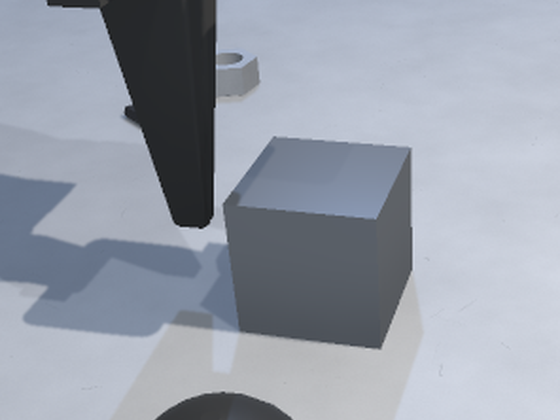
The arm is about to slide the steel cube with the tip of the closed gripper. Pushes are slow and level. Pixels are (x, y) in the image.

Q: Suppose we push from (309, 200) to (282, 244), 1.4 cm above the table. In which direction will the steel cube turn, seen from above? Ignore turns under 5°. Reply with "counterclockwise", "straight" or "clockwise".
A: counterclockwise
